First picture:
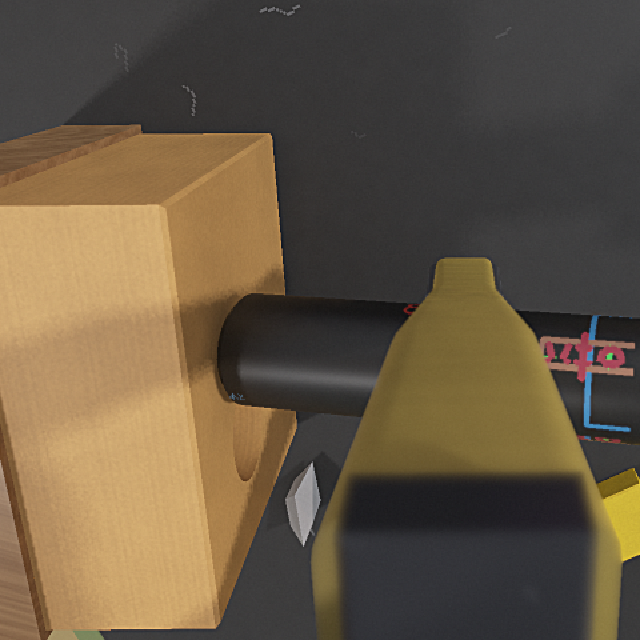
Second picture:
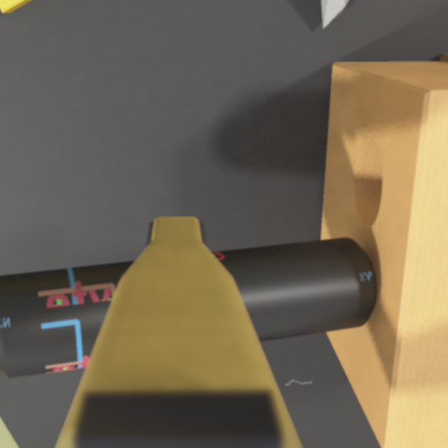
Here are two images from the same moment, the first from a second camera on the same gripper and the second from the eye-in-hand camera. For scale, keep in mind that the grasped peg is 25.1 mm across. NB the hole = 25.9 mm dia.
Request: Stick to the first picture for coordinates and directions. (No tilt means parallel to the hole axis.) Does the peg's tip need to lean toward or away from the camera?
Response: It needs to lean toward the camera.
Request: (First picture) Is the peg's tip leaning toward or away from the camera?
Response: It's leaning away from the camera.
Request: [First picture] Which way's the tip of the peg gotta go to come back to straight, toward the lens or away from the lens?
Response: Toward
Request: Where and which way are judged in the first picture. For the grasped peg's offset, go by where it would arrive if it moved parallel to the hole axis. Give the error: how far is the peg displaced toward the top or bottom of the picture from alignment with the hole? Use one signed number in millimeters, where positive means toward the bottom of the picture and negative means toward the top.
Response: -18.5 mm
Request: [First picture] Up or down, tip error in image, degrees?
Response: Up 5°
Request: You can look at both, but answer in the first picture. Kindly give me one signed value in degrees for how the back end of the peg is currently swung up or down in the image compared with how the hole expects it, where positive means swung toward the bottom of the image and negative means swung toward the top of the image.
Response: +5°
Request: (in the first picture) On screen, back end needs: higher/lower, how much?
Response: Higher, 5°
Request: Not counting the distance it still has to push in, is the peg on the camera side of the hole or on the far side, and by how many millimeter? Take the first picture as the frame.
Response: On the camera side, 20.5 mm.
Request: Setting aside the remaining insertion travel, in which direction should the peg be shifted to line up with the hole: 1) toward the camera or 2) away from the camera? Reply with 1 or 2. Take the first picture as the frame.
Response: 2
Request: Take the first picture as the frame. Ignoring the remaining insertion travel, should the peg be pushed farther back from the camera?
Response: Yes.
